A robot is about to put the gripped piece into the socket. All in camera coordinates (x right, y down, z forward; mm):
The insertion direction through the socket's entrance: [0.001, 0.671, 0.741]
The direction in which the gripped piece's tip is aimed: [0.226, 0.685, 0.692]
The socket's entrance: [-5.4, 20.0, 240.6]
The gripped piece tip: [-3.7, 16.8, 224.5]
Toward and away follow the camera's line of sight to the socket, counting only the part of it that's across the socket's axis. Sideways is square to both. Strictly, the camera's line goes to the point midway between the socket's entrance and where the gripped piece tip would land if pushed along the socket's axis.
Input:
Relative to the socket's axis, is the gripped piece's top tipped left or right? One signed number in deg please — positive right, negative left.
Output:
-13
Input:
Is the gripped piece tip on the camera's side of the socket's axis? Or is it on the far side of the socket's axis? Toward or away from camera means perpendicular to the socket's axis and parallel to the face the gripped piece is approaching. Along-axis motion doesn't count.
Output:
camera's side
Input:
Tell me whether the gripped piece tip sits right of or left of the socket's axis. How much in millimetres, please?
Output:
right, 1.5 mm
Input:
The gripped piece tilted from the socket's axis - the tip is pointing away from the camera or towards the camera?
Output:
towards
